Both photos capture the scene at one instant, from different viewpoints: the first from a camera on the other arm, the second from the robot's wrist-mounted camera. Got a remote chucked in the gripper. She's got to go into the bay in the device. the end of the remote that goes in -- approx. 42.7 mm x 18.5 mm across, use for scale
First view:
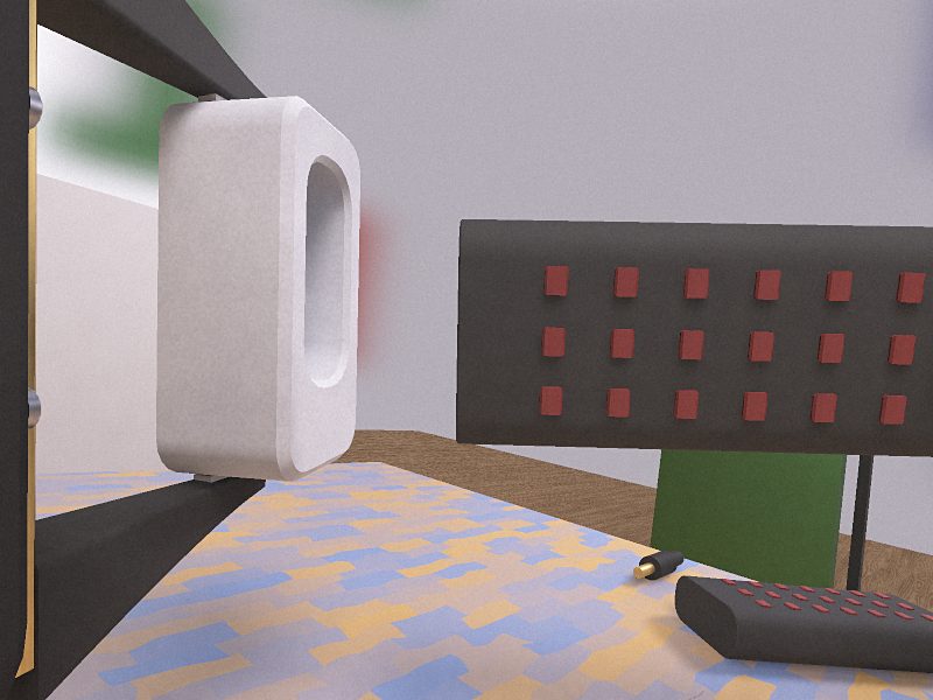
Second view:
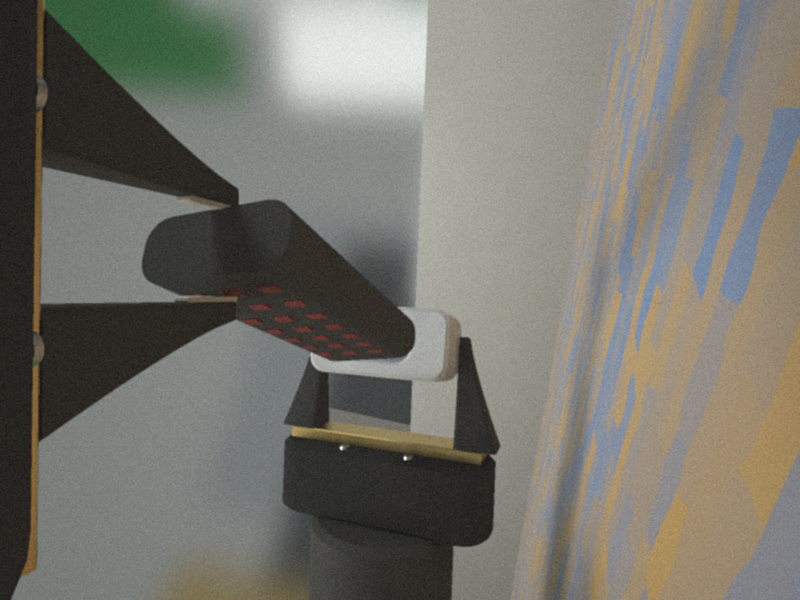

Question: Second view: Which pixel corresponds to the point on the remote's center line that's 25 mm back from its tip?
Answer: (342, 323)
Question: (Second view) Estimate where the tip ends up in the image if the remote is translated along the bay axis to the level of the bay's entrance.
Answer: (389, 342)
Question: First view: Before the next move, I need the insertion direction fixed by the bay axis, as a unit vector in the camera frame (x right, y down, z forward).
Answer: [-0.98, -0.03, 0.19]
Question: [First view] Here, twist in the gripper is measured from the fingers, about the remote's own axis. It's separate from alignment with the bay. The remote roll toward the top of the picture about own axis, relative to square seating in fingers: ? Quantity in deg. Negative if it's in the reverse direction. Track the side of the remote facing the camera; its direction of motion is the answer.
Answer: -8
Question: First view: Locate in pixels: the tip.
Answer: (459, 332)
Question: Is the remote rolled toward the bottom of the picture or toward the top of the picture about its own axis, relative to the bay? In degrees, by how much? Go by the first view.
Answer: Down, 8 degrees
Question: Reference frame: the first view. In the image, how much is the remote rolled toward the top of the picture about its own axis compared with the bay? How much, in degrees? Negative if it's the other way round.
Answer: -8
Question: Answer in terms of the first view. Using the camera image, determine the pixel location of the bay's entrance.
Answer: (330, 274)
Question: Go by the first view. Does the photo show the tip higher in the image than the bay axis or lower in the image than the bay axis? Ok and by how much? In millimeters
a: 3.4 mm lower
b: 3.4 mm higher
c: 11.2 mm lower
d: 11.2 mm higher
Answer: c
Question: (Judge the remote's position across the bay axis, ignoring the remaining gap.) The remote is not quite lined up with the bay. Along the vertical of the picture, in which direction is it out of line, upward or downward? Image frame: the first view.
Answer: Downward
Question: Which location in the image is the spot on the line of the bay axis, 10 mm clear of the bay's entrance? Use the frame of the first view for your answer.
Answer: (377, 274)
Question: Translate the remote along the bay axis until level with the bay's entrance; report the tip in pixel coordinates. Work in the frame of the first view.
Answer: (328, 329)
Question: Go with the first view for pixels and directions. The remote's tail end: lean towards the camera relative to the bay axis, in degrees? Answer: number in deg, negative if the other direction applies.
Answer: -9
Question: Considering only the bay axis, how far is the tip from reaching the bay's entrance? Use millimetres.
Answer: 27.1 mm
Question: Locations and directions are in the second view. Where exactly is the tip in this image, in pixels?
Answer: (367, 338)
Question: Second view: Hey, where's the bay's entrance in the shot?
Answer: (367, 340)
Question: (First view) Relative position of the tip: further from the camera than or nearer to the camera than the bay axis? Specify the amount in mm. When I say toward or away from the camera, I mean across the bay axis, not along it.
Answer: Nearer, 1.0 mm
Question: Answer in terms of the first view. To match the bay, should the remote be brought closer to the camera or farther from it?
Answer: Farther
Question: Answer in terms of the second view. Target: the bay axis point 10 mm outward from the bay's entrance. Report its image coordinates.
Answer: (359, 338)
